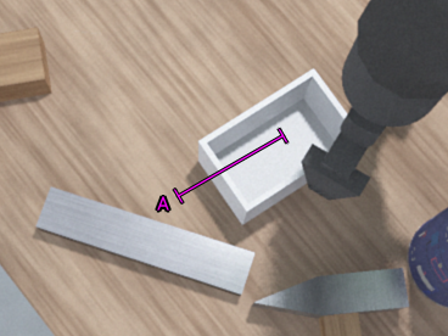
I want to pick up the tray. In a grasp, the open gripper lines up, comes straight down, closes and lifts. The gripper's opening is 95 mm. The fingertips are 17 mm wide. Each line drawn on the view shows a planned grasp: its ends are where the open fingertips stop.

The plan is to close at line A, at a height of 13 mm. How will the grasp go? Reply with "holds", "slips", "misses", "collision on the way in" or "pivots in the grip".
holds
